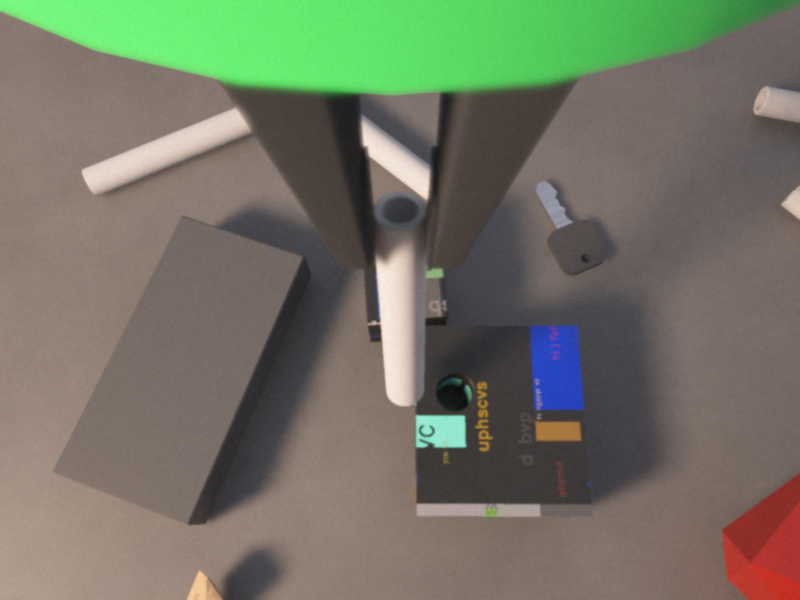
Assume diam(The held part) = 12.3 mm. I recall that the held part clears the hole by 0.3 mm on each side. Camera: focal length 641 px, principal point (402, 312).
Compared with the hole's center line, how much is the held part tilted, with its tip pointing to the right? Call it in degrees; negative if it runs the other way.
1

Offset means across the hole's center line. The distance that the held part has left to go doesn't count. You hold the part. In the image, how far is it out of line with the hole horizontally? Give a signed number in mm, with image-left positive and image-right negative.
+17.5 mm

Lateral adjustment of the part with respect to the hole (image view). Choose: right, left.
Right

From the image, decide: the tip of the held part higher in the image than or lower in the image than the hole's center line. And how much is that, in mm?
1.4 mm lower

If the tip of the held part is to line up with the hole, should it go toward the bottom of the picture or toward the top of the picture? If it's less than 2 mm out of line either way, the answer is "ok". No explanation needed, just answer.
ok

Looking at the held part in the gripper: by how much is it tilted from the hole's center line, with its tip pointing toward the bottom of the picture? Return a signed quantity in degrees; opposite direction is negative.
18

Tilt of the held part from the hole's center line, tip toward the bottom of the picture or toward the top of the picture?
Down

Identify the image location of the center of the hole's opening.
(455, 391)

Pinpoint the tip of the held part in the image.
(405, 389)

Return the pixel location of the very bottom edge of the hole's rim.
(455, 410)

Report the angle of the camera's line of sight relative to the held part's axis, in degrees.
29

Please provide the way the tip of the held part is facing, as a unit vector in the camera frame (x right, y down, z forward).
[0.02, 0.58, 0.81]

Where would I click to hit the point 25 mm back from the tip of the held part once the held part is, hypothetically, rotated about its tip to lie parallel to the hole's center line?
(405, 373)

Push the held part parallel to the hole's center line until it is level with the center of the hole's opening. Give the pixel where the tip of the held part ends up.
(405, 395)
